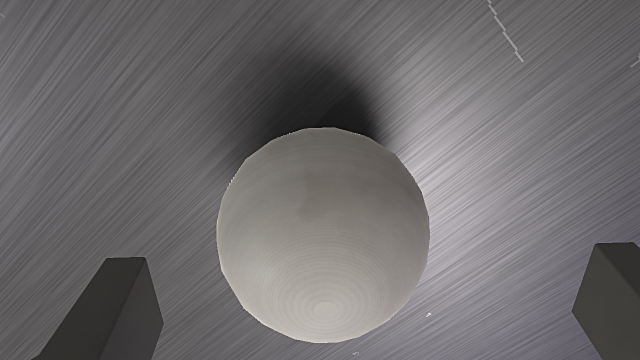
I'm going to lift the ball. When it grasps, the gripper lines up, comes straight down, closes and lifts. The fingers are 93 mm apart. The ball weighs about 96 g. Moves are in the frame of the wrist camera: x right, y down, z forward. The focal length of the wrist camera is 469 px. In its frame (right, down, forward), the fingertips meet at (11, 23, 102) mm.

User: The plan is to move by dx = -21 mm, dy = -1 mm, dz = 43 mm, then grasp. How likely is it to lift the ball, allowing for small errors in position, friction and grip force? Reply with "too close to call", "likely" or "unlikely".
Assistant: likely

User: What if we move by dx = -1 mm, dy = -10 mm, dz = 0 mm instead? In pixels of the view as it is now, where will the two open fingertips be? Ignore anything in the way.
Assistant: (151, 246) and (578, 233)

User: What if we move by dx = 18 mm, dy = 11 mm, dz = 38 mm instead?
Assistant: (261, 300) and (572, 291)
